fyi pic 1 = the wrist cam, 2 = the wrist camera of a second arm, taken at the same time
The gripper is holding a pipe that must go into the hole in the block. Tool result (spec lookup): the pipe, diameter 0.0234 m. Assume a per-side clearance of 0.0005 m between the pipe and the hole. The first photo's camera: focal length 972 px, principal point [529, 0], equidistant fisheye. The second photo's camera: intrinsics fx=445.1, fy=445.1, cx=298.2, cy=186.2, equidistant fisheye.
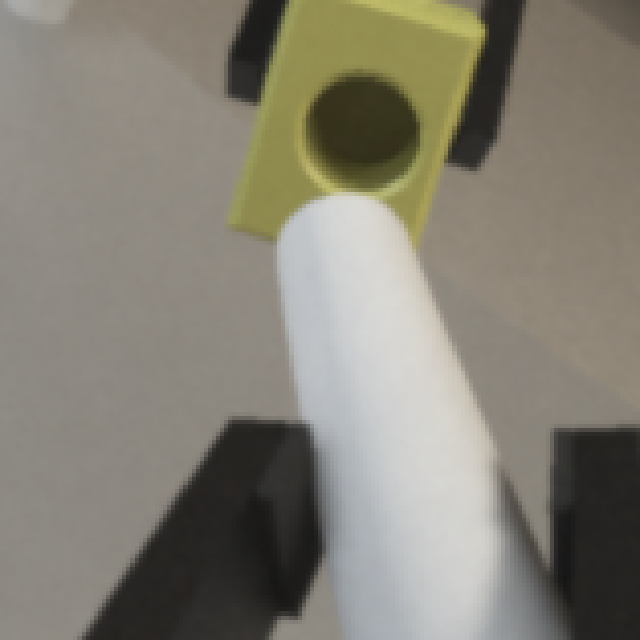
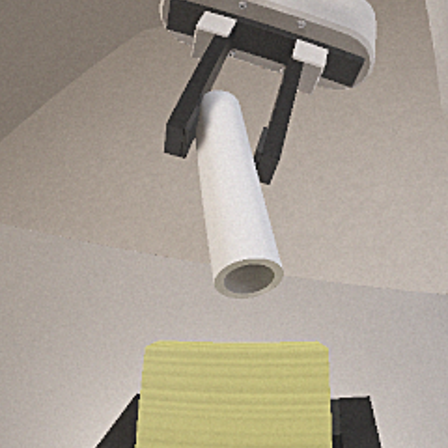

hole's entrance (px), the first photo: [360, 136]
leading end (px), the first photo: [343, 253]
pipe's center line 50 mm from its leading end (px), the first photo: [395, 440]
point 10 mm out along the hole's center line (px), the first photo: [358, 147]
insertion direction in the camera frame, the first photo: [-0.12, -0.06, 0.99]
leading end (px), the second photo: [249, 279]
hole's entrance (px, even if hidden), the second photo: [245, 368]
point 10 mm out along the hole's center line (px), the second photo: [246, 333]
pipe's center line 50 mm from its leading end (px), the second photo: [228, 177]
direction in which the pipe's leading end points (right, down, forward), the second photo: [0.24, 0.69, -0.69]
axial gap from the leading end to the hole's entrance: 33 mm
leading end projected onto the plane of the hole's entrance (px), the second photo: [245, 377]
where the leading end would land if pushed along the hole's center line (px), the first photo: [353, 202]
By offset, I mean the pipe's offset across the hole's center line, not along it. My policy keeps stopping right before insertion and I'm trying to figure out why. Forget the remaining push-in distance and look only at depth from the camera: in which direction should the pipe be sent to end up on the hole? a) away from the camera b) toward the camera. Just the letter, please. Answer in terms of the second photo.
b
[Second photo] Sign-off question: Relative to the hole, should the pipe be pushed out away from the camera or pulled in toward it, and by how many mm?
In toward the camera, 14 mm
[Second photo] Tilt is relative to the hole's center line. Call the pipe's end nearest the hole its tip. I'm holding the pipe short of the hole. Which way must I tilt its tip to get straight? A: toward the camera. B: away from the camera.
B
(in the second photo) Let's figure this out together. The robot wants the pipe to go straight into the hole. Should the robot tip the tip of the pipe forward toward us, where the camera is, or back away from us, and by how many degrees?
Back away from us, 10 degrees.
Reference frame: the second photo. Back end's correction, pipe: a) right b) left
a
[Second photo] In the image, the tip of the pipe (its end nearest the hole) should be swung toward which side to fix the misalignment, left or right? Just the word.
left
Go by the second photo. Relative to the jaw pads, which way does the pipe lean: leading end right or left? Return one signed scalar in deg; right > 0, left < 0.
20
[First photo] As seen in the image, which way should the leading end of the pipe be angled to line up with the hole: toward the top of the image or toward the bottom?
bottom
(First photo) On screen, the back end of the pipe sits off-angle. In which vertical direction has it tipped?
Down
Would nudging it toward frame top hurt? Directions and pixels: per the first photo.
No
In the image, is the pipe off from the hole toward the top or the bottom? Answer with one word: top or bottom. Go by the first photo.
bottom
